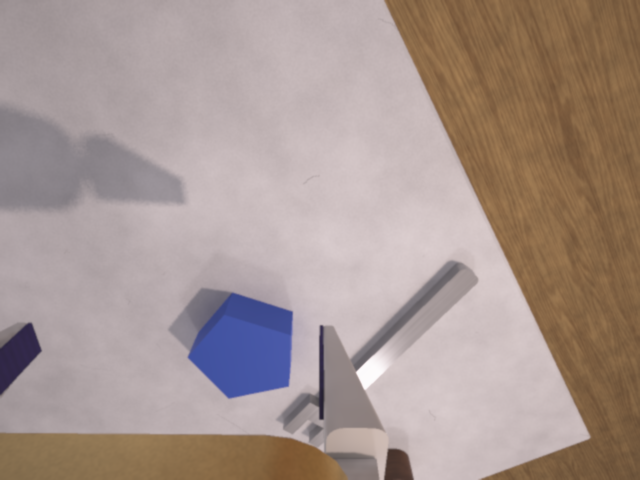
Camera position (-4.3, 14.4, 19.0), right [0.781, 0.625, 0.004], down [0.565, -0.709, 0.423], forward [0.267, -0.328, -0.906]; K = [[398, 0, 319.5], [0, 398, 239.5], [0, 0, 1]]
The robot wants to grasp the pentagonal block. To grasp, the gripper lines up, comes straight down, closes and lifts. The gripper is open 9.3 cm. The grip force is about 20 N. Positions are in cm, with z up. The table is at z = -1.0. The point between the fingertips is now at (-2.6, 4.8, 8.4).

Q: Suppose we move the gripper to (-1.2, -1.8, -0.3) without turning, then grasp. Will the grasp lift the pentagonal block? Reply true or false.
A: false
